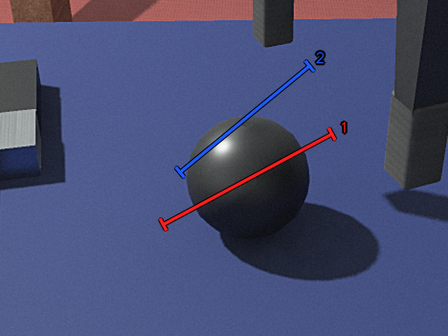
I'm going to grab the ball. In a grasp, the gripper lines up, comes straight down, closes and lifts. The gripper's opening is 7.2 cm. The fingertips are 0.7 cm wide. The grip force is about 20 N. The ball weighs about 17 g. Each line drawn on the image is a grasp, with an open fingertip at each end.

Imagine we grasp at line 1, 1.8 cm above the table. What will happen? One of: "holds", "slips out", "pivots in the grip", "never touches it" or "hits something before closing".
holds
